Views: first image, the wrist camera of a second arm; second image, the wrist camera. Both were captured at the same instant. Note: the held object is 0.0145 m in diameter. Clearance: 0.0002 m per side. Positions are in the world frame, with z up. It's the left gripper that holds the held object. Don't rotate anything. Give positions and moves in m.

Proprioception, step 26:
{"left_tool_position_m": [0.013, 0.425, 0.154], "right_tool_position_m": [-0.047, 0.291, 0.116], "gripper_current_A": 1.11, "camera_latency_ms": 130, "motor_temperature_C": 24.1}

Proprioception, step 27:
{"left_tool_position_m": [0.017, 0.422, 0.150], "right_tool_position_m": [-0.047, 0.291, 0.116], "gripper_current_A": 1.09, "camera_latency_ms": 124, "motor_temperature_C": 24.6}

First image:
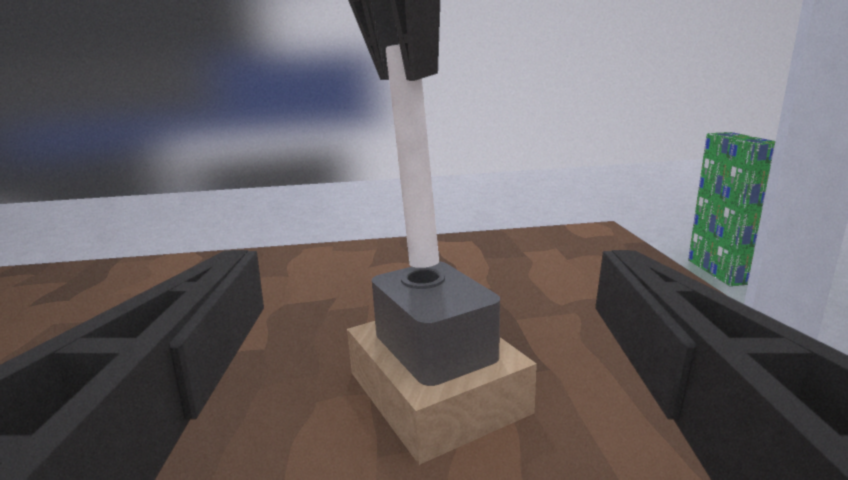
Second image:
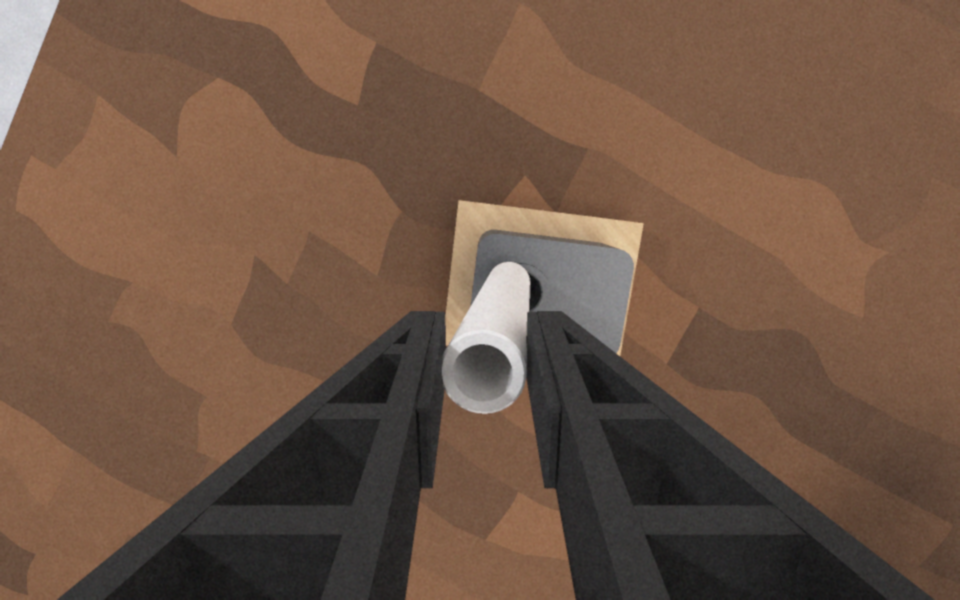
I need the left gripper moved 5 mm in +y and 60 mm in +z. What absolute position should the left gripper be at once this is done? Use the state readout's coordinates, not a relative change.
[0.017, 0.427, 0.210]
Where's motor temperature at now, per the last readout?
24.6 C
